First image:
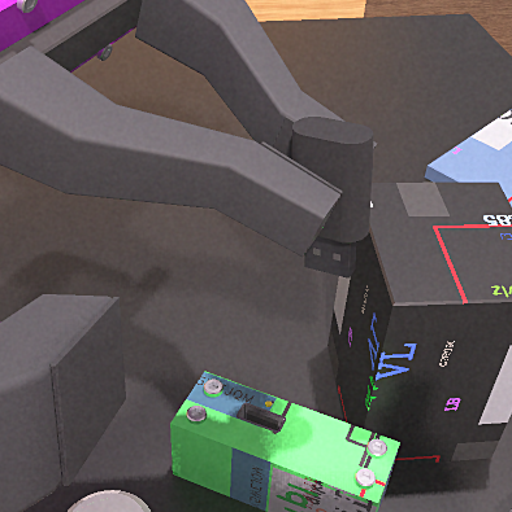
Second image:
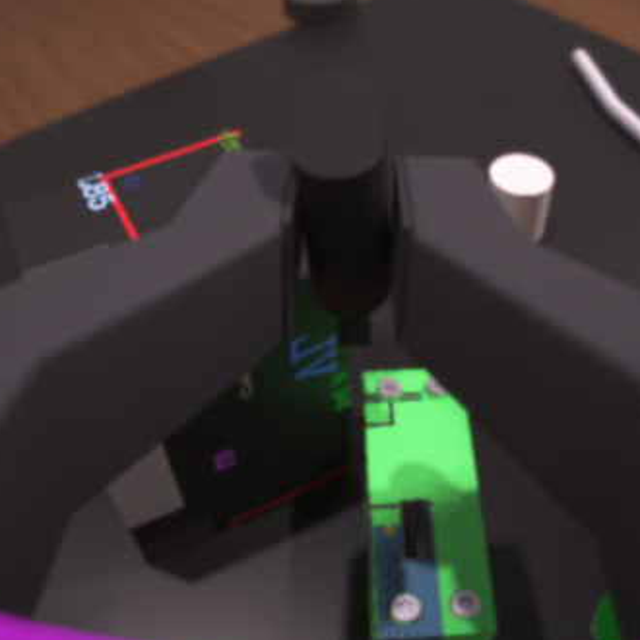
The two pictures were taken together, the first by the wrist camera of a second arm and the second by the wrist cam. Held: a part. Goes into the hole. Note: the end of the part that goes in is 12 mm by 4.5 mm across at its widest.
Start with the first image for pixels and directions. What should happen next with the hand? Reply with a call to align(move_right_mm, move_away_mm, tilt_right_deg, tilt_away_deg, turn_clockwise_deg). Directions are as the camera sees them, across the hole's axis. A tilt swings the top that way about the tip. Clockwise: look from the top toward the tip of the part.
align(-13.4, -8.0, 6, -5, -3)

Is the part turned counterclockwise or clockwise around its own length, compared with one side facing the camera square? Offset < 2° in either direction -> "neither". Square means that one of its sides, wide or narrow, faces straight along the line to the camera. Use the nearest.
Clockwise
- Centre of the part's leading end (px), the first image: (330,268)
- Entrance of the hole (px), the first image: (261,417)
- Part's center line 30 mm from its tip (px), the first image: (331,161)
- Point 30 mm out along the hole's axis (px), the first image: (267,347)
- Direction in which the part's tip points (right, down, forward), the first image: [0.00, 0.79, 0.61]
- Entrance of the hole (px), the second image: (417,529)
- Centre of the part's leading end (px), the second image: (356,312)
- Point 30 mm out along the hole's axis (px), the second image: (430,450)
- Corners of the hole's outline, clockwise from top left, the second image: (402,502), (427,501), (432,557), (406,558)
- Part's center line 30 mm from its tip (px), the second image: (343,168)
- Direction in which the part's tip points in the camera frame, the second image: [0.10, 0.74, 0.67]
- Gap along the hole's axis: 0.0529 m
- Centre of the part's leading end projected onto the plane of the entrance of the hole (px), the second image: (354,485)
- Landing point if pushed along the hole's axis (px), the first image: (309,401)

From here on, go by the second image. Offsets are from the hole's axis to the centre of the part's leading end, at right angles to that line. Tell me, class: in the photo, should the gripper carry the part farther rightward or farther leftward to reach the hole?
It should carry it farther rightward.

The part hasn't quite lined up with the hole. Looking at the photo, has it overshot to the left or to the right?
It has overshot to the left.

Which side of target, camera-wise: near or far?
Far.

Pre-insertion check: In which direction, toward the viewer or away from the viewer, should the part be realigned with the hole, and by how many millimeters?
Toward the viewer, 9.0 mm
